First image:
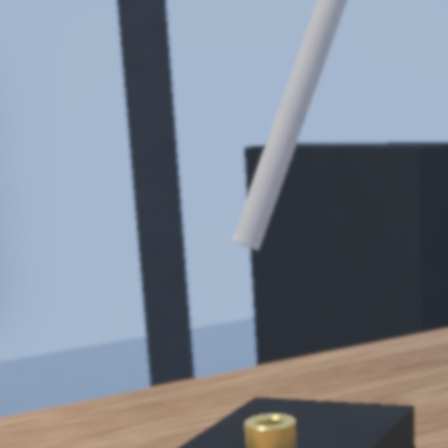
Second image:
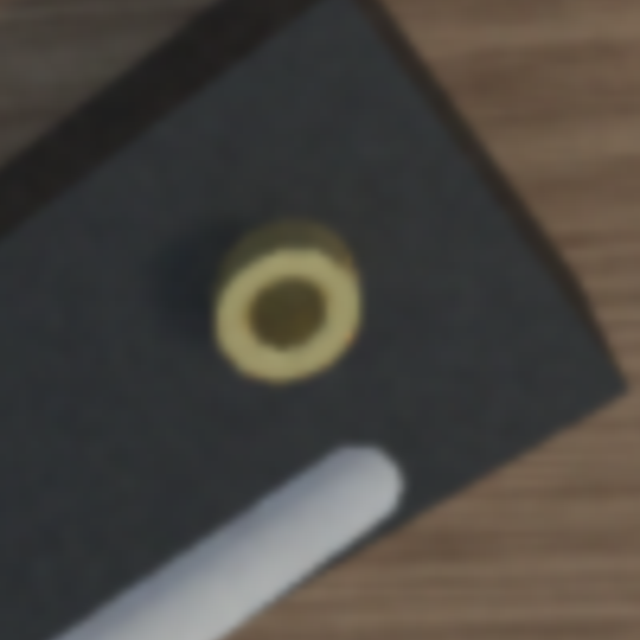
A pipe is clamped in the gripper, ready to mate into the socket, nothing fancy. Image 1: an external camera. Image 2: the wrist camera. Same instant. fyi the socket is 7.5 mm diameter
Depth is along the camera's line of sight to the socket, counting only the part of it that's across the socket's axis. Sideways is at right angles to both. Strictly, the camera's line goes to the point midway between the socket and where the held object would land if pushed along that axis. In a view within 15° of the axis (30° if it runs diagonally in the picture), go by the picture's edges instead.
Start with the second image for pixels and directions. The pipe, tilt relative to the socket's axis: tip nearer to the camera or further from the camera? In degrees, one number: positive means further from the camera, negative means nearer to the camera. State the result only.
10

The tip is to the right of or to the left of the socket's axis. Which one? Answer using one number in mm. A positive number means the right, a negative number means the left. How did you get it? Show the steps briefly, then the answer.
Tip at (357, 485), socket at (287, 317)
Gap along the axis ≈ 46.1 mm
Pushed straight in, it lands at (330, 318)
Its miss has a component of 42.7 px to the right
Scale that way ≈ 10.94 px/mm
Offset = 42.7 / 10.94 = 3.9 mm
=> 3.9

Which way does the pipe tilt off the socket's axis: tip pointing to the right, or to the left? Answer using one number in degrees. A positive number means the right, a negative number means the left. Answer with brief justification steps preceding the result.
Tip at (357, 485)
30 mm back along its center line: (206, 592)
If it were straight, that would be at (381, 632)
The difference has a component of 167.9 px to the left
At about 14.37 px/mm, that's 167.9 / 14.37 = 11.7 mm
Its back end leans asin(11.7 / 30) = 23° that way, so its tip points to the right
=> 23

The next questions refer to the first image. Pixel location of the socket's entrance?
(270, 420)

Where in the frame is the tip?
(245, 245)

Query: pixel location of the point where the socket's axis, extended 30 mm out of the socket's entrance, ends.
(263, 307)

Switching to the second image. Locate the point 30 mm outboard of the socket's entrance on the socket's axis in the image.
(298, 418)

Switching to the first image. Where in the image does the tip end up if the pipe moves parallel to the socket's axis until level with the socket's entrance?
(256, 423)

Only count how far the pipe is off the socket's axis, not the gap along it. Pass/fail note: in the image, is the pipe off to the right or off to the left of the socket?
Off to the left

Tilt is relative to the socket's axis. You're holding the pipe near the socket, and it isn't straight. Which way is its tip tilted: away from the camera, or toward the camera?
toward

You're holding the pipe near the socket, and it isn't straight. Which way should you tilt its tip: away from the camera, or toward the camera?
away
